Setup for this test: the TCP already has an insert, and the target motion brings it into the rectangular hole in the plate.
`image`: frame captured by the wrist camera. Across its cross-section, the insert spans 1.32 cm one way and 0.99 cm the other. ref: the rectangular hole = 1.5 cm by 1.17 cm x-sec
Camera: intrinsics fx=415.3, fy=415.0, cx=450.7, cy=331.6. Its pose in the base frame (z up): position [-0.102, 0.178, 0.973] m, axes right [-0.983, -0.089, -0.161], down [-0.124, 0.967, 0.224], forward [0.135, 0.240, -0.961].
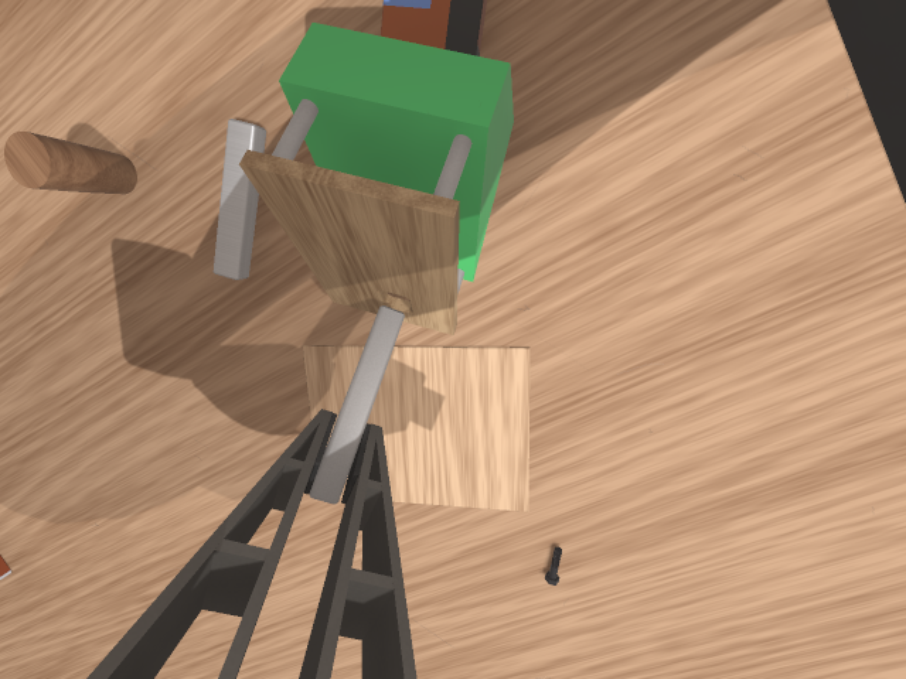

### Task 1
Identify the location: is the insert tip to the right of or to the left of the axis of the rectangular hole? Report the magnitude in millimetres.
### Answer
Left, 0.1 mm
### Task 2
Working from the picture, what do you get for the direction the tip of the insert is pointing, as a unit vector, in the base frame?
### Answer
[-0.12, -0.82, -0.55]
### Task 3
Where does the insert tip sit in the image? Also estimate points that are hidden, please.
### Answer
(391, 313)
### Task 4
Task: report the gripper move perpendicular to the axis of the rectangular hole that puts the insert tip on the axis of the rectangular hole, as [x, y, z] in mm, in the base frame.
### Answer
[-0.3, -0.3, 0.6]
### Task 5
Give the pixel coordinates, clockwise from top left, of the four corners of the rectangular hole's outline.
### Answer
(377, 290), (407, 298), (411, 313), (384, 305)
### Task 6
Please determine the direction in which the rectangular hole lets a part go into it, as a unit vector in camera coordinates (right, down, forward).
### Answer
[0.28, -0.91, 0.32]
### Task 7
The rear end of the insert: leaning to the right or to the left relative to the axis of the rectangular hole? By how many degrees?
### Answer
0 degrees
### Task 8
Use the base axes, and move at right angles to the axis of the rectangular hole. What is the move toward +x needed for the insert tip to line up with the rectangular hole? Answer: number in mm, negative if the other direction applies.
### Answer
-0.3
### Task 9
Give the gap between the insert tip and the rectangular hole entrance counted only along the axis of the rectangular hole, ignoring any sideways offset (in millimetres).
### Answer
4.6 mm
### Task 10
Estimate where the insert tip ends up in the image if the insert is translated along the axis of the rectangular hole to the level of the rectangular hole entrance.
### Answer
(395, 302)
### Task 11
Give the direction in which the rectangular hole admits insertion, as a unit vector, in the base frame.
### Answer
[-0.12, -0.82, -0.55]
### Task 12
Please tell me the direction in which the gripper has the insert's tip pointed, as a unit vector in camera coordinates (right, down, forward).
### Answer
[0.28, -0.91, 0.32]
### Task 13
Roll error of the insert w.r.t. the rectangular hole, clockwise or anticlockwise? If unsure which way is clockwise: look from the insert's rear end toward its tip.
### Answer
Clockwise
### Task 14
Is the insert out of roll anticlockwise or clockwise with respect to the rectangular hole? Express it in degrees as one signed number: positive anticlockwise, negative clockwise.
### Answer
-17
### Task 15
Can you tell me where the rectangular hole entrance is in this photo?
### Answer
(395, 302)
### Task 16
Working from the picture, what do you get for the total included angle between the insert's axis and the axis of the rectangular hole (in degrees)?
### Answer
0 degrees
